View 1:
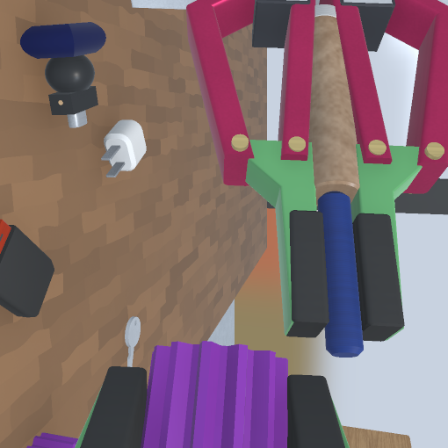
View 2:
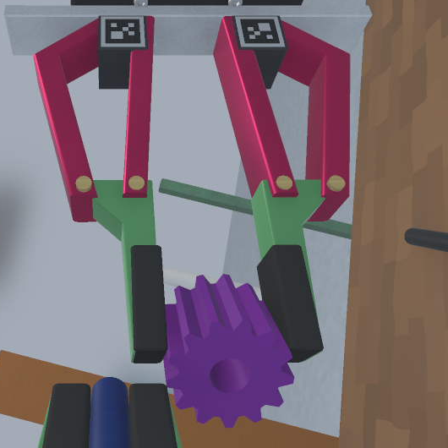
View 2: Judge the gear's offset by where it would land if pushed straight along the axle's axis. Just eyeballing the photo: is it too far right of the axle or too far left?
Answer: It's too far right.
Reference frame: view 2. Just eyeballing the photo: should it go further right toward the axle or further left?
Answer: It should go further left.
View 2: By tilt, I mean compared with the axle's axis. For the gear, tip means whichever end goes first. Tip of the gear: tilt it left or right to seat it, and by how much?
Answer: Right by 2.0°
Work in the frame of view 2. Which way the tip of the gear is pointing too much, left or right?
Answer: It points too much to the left.
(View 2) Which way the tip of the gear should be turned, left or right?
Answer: It should be turned to the right.
